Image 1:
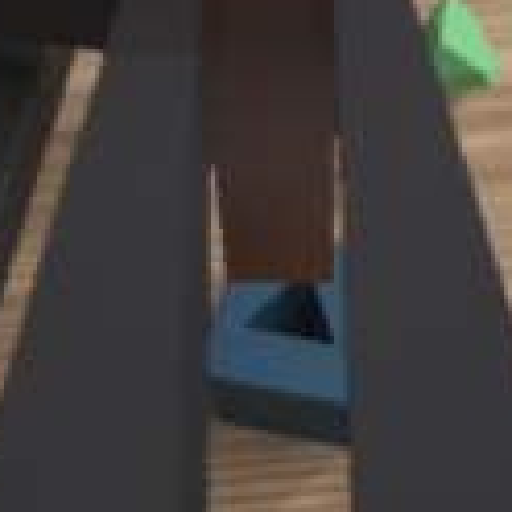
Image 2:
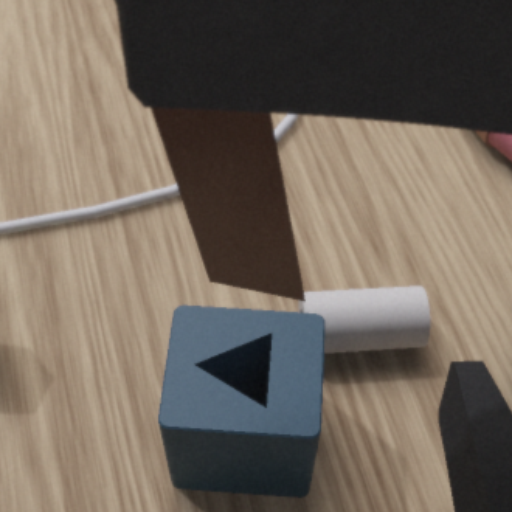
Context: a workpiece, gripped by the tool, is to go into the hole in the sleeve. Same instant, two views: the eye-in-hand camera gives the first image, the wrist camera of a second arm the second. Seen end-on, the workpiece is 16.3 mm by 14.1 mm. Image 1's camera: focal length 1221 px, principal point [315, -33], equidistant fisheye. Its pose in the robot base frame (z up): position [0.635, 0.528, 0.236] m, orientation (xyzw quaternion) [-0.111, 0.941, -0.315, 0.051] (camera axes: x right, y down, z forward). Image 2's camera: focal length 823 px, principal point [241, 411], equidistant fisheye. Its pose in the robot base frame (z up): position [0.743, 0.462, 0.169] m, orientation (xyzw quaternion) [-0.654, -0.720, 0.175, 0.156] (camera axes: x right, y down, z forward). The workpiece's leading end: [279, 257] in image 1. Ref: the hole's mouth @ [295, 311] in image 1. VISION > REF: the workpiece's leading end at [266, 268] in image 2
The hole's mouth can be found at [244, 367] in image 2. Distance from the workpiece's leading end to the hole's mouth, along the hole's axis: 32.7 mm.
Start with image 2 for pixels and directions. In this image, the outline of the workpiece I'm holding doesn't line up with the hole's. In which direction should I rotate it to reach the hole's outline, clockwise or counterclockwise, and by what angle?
Clockwise, 14°.
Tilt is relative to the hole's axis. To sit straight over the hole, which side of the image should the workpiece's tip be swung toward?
Left
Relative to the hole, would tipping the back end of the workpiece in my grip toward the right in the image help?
Yes
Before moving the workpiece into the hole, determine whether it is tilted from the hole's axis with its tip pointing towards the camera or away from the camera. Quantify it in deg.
0°
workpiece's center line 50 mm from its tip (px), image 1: [271, 35]
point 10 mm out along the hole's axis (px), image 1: [293, 290]
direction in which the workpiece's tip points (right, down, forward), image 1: [0.00, 0.72, 0.69]
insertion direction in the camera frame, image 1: [0.03, 0.60, 0.80]
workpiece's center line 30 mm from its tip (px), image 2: [234, 133]
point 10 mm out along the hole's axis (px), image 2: [244, 340]
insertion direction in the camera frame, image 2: [0.00, 0.46, 0.89]
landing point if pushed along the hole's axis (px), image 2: [262, 370]
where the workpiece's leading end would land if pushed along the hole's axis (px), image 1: [289, 329]
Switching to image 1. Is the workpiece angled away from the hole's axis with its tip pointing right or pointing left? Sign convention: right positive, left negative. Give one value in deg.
-3
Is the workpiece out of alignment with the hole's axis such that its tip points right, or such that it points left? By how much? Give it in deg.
left, 3°
